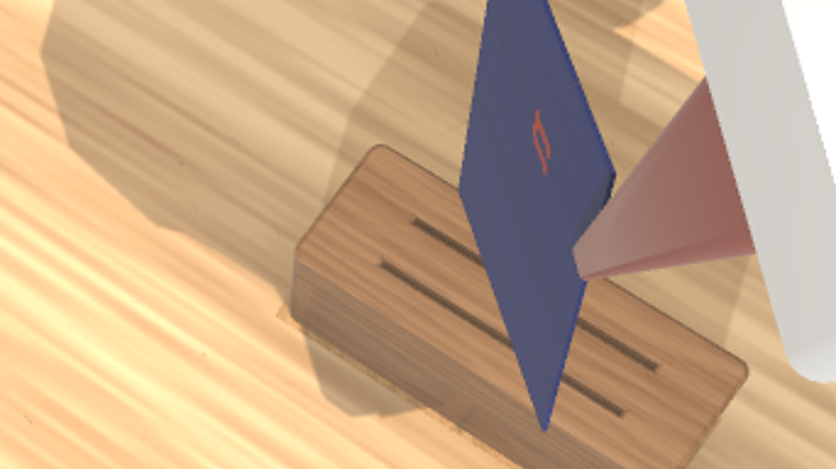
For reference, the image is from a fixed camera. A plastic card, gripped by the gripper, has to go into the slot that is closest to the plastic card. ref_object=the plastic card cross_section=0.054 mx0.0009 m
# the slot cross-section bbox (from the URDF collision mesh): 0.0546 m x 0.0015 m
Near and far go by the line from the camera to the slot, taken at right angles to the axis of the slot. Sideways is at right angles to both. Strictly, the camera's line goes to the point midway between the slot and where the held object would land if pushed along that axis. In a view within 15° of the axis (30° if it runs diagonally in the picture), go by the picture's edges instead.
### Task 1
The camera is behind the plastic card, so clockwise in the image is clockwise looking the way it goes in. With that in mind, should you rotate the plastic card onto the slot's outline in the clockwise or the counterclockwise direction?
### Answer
Rotate it in the counterclockwise direction.
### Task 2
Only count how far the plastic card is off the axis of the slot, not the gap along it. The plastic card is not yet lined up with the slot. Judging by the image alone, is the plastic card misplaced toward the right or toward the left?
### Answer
Toward the left
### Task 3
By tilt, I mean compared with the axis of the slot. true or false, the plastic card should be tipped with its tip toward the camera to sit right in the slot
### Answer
false
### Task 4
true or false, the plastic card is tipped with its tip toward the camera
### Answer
true
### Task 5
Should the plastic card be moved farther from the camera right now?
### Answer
Yes
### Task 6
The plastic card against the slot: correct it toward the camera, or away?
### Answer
away
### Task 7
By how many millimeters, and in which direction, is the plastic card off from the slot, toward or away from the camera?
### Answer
1.8 mm toward the camera
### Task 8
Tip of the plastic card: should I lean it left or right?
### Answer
Left.
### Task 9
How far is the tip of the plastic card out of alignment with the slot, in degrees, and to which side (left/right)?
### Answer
5 degrees, right
